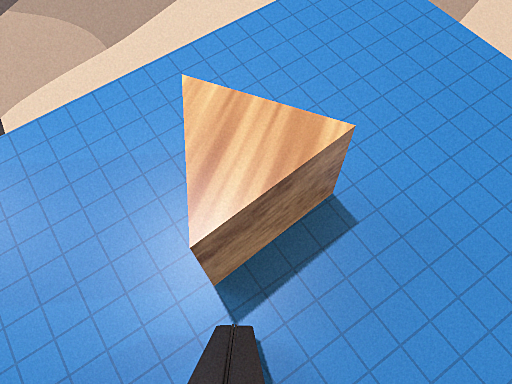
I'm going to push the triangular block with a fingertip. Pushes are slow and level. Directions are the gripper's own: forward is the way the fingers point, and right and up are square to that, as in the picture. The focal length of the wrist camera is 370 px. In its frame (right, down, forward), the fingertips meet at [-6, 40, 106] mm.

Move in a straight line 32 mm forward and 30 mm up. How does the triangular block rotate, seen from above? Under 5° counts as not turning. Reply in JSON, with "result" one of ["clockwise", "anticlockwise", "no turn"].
{"result": "clockwise"}

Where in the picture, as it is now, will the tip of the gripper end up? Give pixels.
[238, 194]

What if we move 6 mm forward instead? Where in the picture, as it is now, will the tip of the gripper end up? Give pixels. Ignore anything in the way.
[236, 316]

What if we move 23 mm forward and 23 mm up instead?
[238, 225]

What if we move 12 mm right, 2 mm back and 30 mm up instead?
[277, 240]
